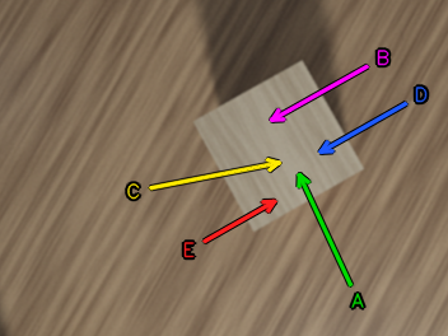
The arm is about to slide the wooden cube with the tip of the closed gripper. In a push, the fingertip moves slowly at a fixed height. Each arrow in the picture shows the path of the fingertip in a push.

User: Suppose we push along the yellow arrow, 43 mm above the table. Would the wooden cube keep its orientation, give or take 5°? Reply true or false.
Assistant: false
